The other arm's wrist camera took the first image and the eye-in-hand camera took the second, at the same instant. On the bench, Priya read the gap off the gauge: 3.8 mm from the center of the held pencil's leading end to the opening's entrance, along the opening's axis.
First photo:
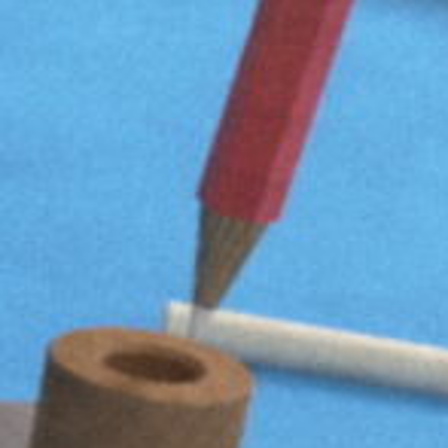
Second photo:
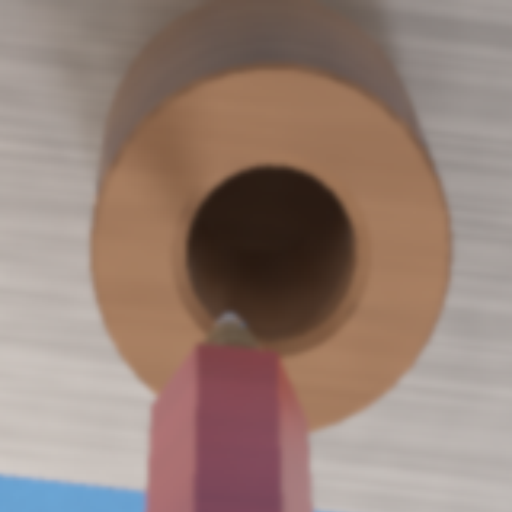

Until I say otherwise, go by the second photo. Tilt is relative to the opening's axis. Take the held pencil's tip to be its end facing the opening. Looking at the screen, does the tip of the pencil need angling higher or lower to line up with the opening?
Lower
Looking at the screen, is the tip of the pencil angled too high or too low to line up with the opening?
Too high
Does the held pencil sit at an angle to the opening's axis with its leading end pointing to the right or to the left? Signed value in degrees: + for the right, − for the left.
1
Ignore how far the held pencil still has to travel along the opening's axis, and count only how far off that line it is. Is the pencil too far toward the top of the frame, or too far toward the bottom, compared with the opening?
Too far toward the bottom
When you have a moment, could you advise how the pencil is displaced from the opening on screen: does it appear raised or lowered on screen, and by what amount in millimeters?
Lowered, 3.0 mm
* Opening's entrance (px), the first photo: [150, 362]
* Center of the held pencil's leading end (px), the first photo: [193, 338]
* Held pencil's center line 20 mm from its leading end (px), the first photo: [251, 163]
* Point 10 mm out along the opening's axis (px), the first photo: [168, 276]
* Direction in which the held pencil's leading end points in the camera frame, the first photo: [-0.23, 0.89, 0.40]
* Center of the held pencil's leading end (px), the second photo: [229, 320]
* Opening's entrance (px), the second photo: [271, 257]
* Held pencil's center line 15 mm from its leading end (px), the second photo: [229, 415]
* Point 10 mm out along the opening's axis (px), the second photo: [275, 294]
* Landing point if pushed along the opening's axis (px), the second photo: [229, 306]
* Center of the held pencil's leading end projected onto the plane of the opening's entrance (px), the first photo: [186, 370]
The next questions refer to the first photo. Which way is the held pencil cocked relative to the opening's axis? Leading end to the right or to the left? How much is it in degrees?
6° left
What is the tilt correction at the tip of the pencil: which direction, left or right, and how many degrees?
Right, 6°
